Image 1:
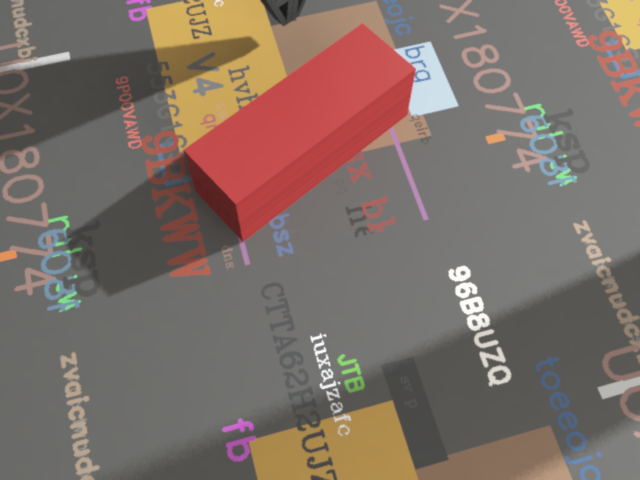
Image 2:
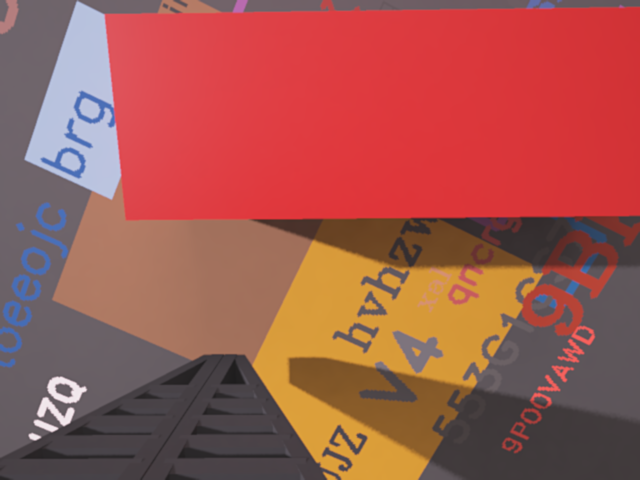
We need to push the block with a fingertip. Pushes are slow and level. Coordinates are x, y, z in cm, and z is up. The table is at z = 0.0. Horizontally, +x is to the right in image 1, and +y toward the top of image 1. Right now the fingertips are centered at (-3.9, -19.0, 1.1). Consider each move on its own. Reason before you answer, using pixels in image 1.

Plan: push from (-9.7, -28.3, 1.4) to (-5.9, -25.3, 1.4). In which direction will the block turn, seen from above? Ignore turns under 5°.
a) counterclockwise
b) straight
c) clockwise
Center of mass: (303, 131)
Path: (126, 200) to (231, 134)
Looking along the push, its line passes 1.7 cm left of the center of mass.
The fingertip meets that side 82° from head-on, so it slides along it, and the force ends up near the center of mass.
Answer: b

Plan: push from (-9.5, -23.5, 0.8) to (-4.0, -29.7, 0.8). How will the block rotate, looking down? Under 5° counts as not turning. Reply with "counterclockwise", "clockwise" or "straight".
Center of mass: (303, 131)
Path: (146, 104) to (277, 240)
Looking along the push, its line passes 3.7 cm right of the center of mass.
Pushing on the right turns it counterclockwise.
Answer: counterclockwise

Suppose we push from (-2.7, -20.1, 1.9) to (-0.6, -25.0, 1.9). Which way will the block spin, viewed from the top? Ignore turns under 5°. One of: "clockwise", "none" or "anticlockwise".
Center of mass: (303, 131)
Path: (314, 23) to (367, 120)
Looking along the push, its line passes 2.4 cm left of the center of mass.
Pushing on the left turns it clockwise.
Answer: clockwise

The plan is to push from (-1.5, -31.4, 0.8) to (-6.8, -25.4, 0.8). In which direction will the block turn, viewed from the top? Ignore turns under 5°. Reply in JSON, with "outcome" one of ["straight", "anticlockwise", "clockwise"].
Center of mass: (303, 131)
Path: (345, 282) to (210, 144)
Looking along the push, its line passes 2.9 cm left of the center of mass.
Pushing on the left turns it clockwise.
Answer: {"outcome": "clockwise"}
